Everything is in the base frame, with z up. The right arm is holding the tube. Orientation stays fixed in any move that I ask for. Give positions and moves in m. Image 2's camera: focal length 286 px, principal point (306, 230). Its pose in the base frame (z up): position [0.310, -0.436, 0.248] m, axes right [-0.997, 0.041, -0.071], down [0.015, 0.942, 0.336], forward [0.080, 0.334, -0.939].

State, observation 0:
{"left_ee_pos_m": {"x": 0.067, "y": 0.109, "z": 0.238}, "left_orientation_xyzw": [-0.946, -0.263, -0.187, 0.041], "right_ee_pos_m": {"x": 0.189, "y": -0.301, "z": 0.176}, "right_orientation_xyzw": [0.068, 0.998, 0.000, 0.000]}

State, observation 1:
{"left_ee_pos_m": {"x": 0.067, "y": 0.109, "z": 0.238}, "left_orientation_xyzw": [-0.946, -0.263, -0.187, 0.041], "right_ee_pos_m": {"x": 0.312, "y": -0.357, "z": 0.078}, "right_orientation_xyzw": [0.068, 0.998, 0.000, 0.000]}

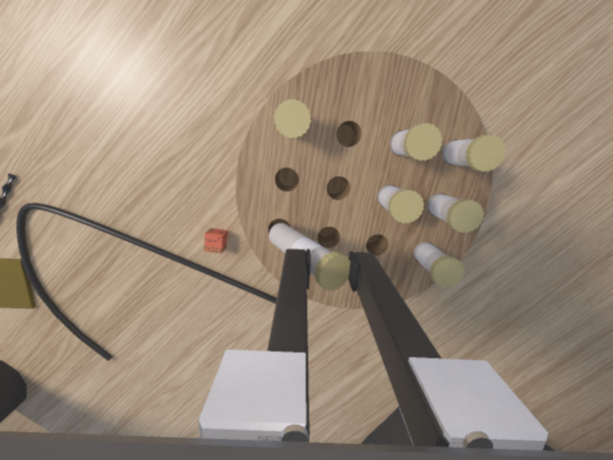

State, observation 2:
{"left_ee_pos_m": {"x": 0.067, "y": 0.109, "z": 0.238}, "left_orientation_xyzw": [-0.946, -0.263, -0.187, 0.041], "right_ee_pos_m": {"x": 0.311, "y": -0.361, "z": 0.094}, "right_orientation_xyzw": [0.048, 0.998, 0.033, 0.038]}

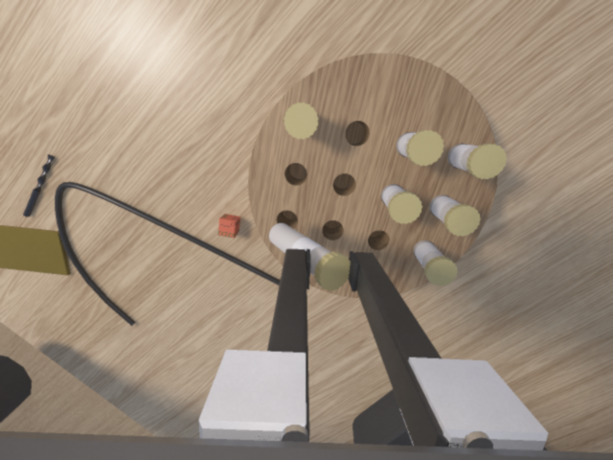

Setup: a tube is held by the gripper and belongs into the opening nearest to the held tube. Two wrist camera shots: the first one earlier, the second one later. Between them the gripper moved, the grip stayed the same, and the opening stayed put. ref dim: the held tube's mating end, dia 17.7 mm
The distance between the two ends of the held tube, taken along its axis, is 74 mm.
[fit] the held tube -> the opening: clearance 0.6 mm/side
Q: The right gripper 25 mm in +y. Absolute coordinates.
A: {"x": 0.311, "y": -0.336, "z": 0.094}
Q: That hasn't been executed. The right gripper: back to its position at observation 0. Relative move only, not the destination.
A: {"x": -0.122, "y": 0.060, "z": 0.082}
